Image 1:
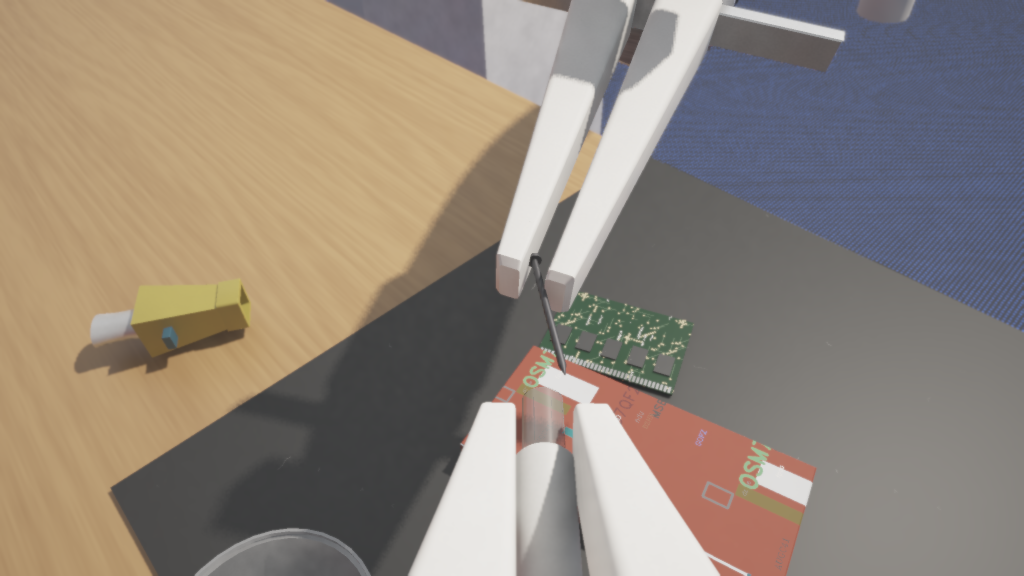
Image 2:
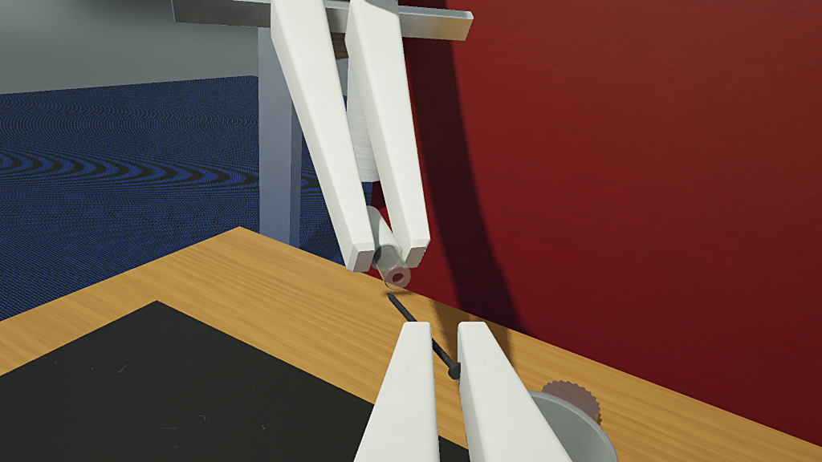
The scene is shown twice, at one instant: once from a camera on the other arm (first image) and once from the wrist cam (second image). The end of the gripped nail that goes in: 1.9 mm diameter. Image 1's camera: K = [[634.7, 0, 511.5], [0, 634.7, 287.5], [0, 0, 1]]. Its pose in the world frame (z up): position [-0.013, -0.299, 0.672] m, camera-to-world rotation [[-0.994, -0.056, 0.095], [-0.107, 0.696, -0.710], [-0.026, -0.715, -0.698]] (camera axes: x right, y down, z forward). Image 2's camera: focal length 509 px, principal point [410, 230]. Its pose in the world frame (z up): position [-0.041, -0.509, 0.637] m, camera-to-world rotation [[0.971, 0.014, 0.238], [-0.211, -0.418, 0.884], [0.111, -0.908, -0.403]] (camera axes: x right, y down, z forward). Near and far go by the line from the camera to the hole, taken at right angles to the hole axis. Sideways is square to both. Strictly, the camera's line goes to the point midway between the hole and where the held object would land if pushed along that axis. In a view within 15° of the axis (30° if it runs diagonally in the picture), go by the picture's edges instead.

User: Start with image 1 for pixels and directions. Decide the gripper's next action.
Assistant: Tilt the gripped nail's rear end 9 degrees to the right and 3 degrees further from the camera, pivoting on its tip. Shift the gripped nail 5 mm to the left and 1 mm nearer to the camera. Then push it straight in.
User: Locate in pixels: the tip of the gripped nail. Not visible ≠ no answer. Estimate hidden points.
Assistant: [565, 375]
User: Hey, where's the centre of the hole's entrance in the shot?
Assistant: [542, 398]
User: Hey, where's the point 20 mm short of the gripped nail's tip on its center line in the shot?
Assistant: [547, 308]
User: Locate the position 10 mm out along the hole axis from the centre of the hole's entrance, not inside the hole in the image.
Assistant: [541, 361]
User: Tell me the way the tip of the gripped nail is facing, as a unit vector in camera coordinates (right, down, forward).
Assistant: [0.16, 0.71, -0.69]
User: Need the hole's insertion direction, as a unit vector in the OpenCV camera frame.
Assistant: [-0.01, 0.69, -0.73]
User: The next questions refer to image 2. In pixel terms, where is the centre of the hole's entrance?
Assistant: [398, 278]
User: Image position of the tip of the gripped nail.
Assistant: [387, 292]
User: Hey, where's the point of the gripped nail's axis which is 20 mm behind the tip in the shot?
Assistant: [420, 330]
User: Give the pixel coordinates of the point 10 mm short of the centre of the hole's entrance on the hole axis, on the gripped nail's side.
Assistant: [408, 296]
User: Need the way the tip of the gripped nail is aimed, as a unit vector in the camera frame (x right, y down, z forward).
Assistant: [-0.46, -0.38, 0.80]
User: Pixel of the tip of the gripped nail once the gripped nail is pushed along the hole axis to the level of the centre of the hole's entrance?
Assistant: [381, 281]
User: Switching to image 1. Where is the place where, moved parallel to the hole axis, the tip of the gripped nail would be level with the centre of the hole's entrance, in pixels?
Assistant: [566, 399]
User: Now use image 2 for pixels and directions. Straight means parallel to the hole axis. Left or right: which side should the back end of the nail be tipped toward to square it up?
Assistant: Left
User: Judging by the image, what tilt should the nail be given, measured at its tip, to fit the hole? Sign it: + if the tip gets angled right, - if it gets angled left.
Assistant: 10°
